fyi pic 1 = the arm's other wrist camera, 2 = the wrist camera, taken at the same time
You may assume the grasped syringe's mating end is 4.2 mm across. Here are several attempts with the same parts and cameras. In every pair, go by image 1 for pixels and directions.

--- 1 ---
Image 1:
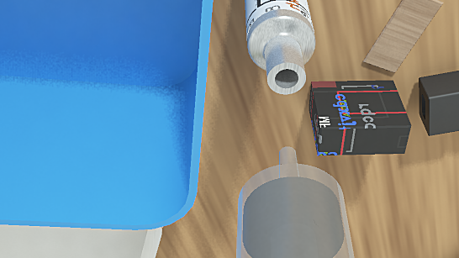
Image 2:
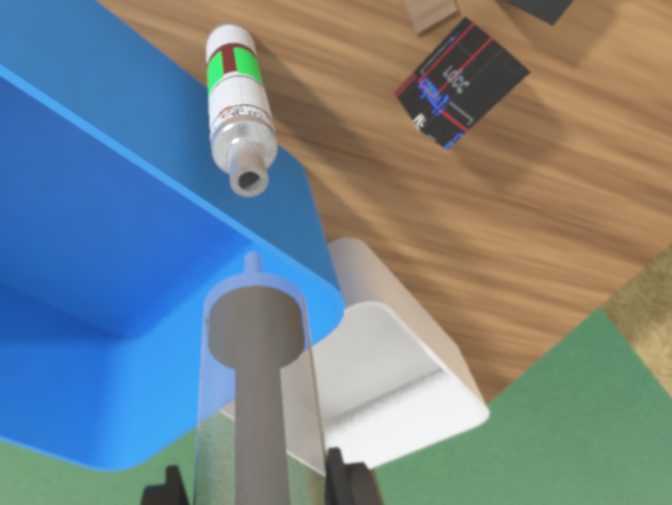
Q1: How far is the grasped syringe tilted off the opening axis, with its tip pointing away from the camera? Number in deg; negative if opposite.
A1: 3

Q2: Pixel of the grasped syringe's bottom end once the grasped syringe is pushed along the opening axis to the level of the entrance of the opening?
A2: (278, 78)

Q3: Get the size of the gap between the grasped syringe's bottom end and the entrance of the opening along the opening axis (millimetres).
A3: 25.7 mm

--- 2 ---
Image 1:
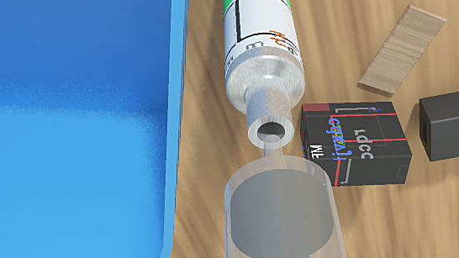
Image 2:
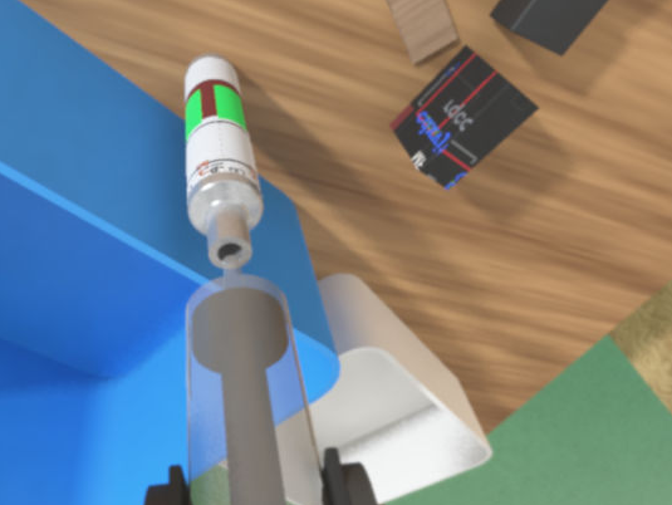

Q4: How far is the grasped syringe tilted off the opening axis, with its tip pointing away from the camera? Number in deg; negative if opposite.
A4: 0

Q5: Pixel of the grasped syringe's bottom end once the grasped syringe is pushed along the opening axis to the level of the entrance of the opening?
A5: (271, 132)

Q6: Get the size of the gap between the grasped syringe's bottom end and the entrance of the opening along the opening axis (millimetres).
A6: 2.4 mm

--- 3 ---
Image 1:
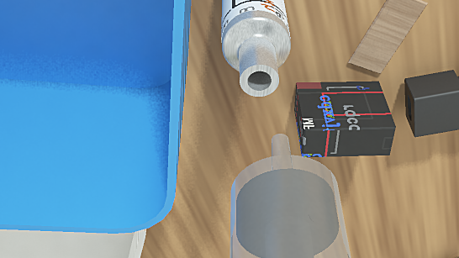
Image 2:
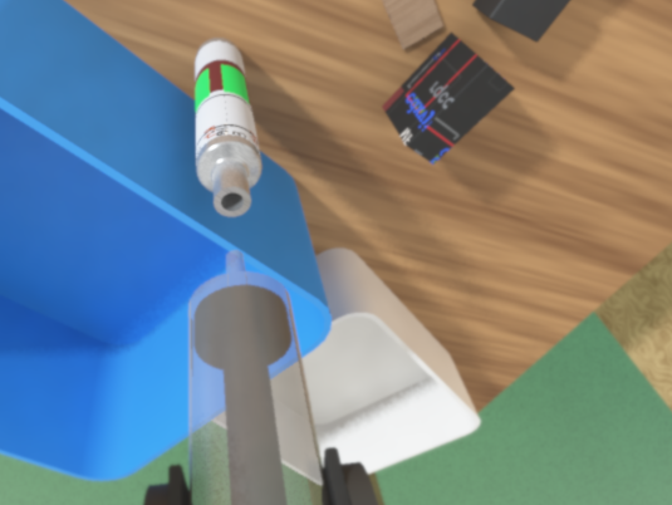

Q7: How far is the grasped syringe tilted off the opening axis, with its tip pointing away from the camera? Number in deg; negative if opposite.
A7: -1

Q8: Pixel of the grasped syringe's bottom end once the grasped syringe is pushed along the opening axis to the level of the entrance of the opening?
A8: (271, 69)

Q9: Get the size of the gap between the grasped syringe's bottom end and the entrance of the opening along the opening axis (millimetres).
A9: 24.2 mm
